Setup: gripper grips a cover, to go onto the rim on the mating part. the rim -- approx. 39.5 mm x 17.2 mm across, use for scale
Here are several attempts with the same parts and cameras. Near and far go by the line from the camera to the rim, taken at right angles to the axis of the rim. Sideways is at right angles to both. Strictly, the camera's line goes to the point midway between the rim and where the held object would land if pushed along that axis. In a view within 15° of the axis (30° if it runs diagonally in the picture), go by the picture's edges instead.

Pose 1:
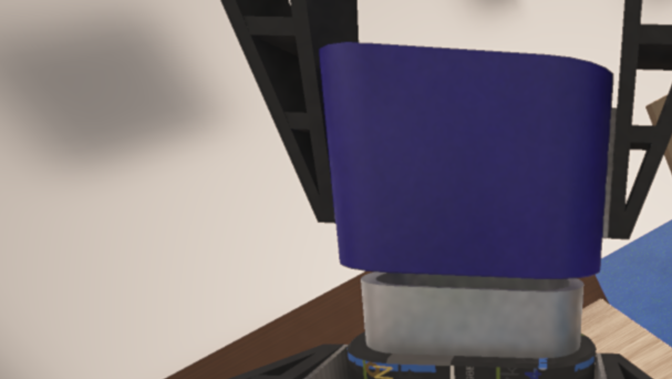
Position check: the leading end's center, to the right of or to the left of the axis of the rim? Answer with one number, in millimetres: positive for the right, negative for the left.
-0.1
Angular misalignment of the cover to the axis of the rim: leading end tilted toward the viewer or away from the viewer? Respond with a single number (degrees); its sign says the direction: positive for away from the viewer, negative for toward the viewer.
0
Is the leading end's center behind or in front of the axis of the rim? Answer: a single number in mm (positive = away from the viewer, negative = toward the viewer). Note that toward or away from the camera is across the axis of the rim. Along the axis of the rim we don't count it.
0.7
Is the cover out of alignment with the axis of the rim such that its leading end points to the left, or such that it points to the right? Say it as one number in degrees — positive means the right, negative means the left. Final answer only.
0
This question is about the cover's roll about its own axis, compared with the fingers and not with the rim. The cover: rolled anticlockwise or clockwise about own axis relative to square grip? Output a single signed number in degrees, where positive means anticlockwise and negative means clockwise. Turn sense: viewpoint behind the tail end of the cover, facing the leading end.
7
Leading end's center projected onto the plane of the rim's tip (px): (475, 278)

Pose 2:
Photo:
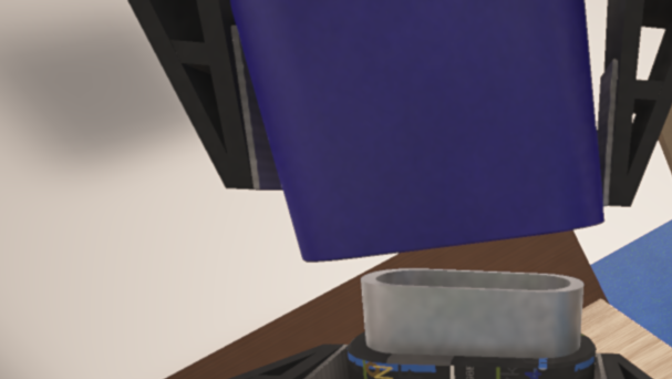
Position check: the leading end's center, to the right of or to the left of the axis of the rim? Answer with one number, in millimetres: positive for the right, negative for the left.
-2.3
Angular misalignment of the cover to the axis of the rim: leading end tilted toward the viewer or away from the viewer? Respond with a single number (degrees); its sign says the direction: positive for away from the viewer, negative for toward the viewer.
-2
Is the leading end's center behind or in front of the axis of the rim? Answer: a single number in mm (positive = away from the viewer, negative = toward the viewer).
-8.5
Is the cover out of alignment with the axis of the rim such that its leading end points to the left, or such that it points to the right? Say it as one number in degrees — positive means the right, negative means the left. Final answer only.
9
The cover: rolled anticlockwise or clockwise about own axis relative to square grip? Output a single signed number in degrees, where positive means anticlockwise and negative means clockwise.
0
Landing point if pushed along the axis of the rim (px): (462, 289)

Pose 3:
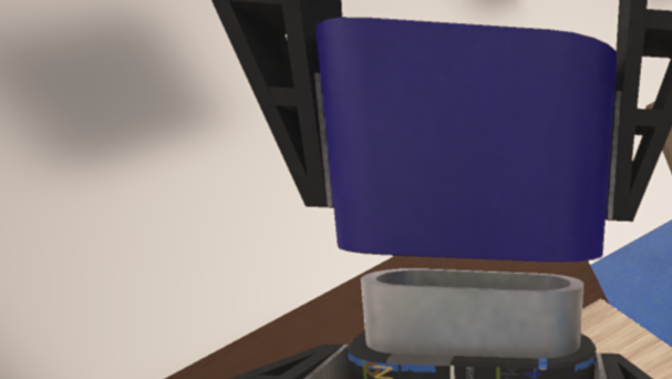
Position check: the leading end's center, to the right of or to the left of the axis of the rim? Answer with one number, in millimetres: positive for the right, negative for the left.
0.0
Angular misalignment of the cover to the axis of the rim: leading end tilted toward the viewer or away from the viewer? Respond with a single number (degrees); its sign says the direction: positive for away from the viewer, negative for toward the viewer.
0
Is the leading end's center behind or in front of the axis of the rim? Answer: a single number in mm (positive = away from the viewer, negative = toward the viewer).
0.0
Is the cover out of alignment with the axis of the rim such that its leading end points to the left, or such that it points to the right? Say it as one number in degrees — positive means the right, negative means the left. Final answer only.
0
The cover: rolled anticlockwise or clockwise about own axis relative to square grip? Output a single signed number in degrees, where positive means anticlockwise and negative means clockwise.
0
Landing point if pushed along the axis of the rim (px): (476, 279)

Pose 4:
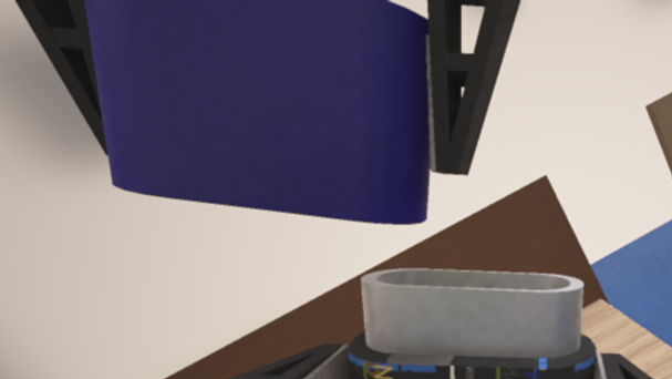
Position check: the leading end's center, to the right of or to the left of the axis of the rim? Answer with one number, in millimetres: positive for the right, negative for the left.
-30.0
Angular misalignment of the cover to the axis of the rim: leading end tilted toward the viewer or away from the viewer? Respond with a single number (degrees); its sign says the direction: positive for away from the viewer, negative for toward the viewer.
5
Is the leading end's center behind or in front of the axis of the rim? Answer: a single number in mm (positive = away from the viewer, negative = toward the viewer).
12.8
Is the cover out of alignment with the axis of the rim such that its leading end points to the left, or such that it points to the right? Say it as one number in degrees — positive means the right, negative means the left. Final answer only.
-5
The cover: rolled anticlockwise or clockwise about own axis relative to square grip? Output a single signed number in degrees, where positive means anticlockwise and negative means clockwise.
13
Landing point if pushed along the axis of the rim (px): (298, 270)

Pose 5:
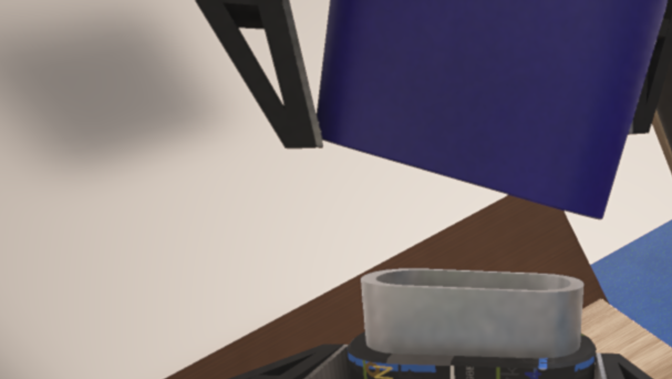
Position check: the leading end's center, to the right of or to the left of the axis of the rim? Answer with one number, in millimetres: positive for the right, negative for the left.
-1.2
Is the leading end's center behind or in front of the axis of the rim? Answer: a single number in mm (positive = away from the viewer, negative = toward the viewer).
-4.2
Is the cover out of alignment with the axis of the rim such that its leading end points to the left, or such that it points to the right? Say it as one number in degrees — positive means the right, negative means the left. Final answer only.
-13
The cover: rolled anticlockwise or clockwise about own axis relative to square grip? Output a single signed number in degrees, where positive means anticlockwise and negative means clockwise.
-27
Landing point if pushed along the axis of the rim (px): (469, 283)

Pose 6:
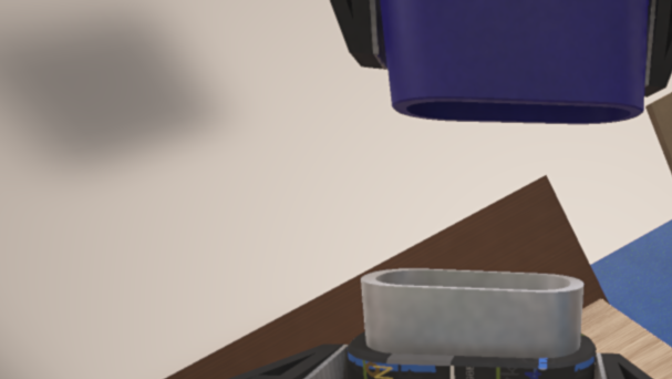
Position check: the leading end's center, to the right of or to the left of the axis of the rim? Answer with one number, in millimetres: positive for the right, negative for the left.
8.4
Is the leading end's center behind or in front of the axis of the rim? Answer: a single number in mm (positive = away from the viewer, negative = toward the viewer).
8.9
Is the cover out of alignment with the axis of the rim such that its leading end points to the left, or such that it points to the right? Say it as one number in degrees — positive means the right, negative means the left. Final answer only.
3
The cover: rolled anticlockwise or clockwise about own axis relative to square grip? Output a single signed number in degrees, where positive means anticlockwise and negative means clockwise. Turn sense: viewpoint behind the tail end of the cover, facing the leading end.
0
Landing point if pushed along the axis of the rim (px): (519, 271)

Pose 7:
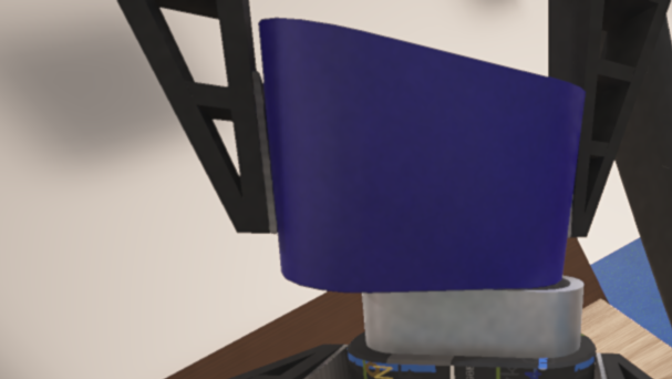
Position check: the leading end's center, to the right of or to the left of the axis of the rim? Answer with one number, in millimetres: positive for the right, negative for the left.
-6.6
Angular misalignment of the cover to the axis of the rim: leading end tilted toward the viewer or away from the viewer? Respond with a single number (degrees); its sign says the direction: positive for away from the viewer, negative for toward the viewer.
4
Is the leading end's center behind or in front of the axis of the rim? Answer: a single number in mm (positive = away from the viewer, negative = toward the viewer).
-1.9
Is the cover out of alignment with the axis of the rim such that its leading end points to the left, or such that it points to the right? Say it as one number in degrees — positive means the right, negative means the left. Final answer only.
-4
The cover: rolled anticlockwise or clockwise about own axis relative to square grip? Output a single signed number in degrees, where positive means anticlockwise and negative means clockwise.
0
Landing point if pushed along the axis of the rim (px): (438, 281)

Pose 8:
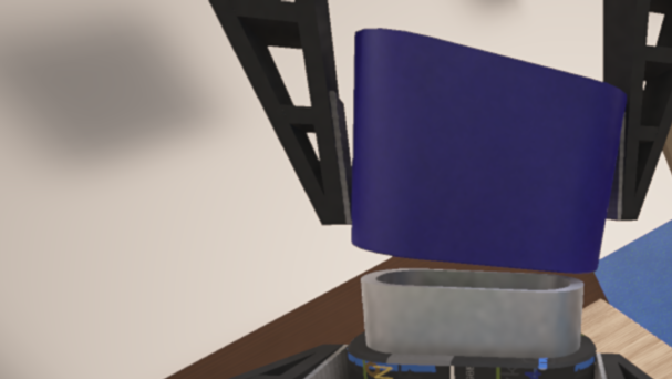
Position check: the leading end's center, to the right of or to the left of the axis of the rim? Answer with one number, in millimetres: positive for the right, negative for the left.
1.4
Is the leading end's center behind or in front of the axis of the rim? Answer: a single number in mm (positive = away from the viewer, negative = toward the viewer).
5.4
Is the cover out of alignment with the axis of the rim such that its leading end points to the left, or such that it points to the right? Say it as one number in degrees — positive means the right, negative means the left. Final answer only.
-6
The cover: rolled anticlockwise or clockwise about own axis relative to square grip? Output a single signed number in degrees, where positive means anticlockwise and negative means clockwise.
0
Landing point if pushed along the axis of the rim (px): (483, 274)
